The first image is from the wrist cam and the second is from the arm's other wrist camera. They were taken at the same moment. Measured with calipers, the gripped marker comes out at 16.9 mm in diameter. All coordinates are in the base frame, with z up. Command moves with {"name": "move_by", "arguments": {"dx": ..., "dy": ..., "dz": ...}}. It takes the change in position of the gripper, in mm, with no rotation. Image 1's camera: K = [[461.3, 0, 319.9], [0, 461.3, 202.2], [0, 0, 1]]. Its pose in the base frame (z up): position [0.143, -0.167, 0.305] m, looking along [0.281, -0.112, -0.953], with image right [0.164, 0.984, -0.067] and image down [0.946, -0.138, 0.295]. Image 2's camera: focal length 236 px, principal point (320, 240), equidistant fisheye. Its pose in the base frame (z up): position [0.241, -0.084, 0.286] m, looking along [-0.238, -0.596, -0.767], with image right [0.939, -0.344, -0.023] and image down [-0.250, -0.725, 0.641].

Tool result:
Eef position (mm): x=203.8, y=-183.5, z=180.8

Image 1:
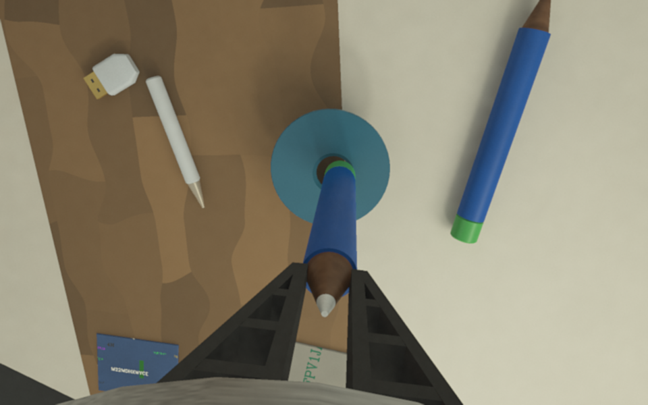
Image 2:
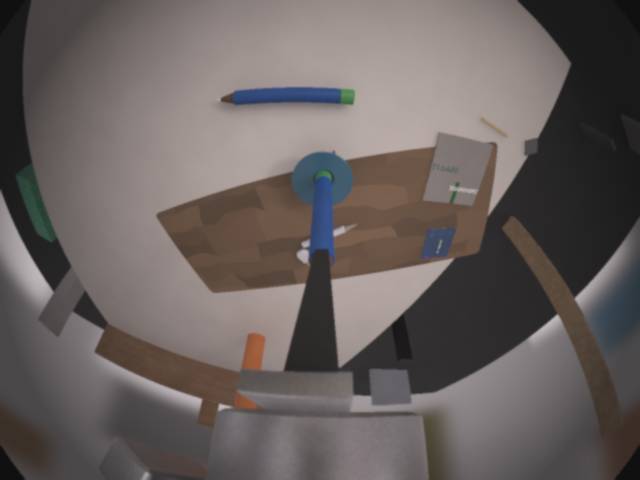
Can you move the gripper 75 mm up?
{"name": "move_by", "arguments": {"dx": 0.0, "dy": 0.0, "dz": 75.0}}
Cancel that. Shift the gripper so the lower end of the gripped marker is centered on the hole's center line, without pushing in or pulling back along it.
{"name": "move_by", "arguments": {"dx": -0.9, "dy": -3.8, "dz": 0.0}}
